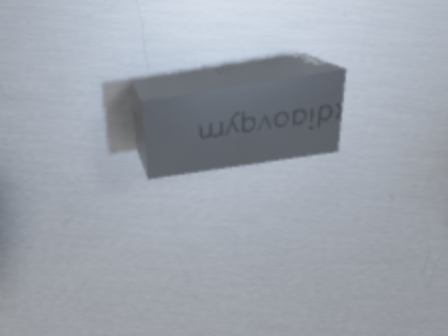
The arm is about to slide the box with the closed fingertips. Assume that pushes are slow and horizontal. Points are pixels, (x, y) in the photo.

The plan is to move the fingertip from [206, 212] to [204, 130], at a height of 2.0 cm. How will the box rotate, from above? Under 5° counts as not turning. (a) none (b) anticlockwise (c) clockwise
c
